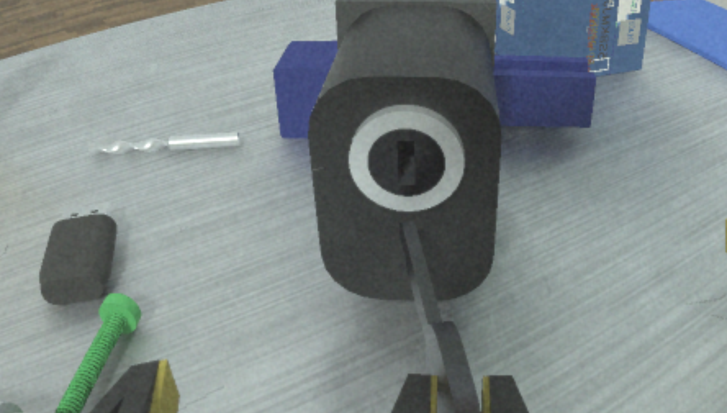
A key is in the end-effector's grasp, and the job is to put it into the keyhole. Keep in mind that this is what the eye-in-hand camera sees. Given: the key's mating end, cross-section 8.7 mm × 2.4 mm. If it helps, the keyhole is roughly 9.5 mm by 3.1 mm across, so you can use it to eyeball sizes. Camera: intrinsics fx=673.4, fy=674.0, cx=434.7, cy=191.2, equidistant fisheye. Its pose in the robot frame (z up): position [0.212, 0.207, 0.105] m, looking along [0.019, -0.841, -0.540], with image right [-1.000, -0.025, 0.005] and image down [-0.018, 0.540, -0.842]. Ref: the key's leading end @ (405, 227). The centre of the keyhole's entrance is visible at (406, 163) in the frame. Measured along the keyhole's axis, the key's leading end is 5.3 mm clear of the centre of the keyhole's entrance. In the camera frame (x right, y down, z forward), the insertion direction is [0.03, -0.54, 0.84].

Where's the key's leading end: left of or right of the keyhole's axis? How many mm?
Right, 1 mm

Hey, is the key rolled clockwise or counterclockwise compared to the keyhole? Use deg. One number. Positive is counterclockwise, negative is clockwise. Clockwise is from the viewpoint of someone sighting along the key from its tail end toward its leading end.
0

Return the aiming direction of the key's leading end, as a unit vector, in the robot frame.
[0.24, -0.96, 0.15]

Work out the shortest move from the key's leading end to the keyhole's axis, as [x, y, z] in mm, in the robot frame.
[0.0, 0.0, 11.0]

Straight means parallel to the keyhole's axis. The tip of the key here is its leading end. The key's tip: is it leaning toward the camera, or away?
toward

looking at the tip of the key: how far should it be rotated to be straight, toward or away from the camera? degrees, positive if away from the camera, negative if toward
+7°

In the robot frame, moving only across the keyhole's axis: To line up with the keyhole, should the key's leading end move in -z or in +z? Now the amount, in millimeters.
+z, 11 mm

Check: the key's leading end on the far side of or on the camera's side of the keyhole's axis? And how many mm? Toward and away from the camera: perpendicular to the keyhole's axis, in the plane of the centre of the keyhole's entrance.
Far side, 11 mm
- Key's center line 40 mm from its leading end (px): (453, 409)
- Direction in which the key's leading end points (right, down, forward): [-0.21, -0.65, 0.73]
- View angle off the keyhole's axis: 31 degrees
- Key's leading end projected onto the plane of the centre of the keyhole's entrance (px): (407, 211)
